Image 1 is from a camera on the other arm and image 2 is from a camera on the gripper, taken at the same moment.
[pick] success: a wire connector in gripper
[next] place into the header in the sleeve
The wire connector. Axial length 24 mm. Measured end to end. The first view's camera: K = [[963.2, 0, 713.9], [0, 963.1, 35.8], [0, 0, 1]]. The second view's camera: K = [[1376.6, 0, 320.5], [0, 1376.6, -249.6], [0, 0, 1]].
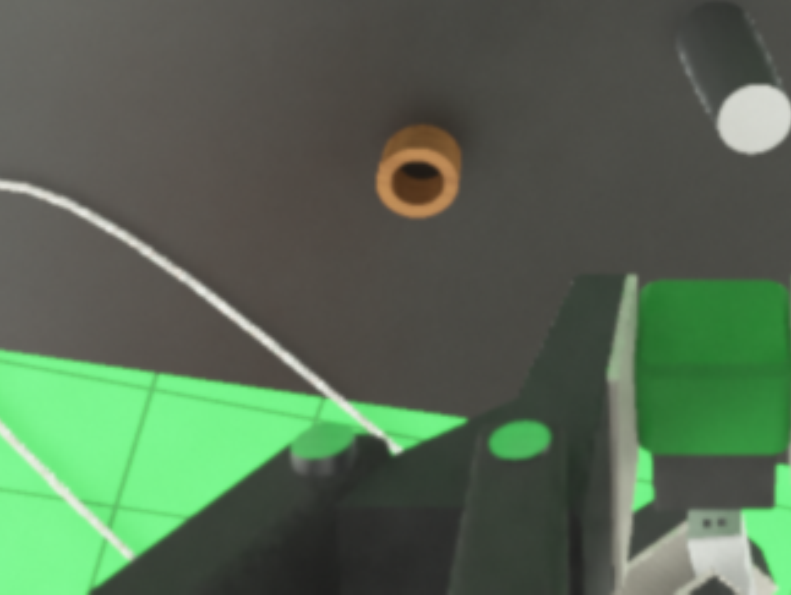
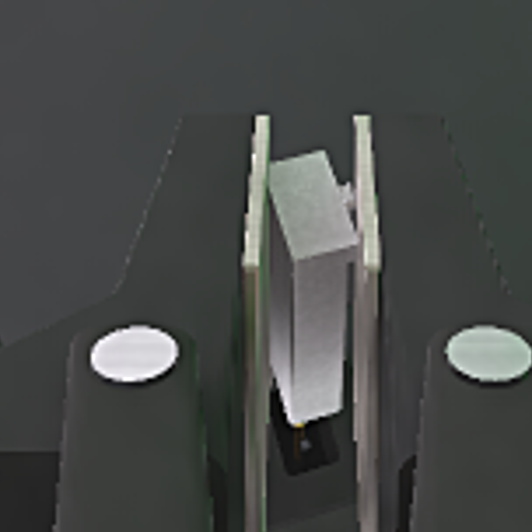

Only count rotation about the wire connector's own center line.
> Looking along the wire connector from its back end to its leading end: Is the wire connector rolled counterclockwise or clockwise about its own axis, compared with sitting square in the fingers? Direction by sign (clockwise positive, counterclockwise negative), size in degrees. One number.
-17
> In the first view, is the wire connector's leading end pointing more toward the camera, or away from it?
Toward
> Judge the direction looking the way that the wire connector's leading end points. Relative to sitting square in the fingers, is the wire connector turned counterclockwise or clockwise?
Counterclockwise
